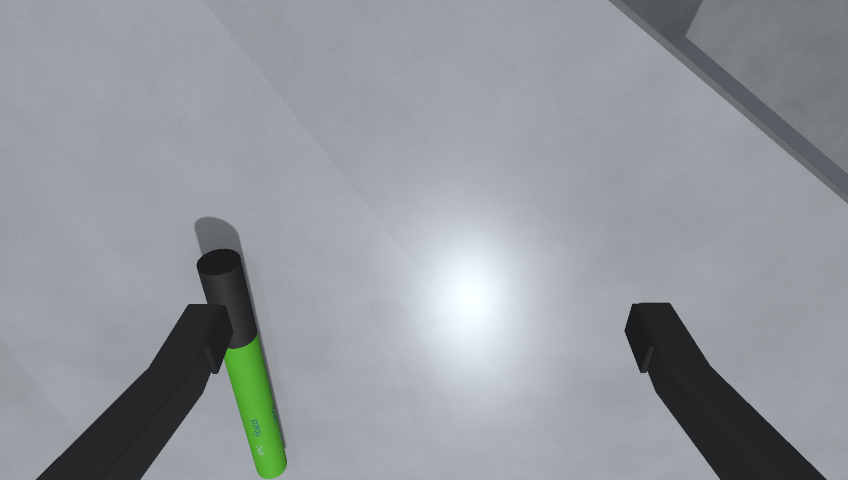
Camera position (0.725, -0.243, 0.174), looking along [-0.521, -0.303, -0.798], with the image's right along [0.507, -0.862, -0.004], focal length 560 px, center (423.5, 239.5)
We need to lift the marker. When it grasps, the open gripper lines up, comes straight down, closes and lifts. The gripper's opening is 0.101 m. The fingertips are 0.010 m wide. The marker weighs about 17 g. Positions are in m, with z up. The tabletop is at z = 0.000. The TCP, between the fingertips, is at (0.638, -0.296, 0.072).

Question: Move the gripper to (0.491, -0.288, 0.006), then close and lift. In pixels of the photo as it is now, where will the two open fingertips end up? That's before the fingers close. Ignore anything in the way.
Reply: (154, 401) and (363, 400)

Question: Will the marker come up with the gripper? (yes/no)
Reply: yes
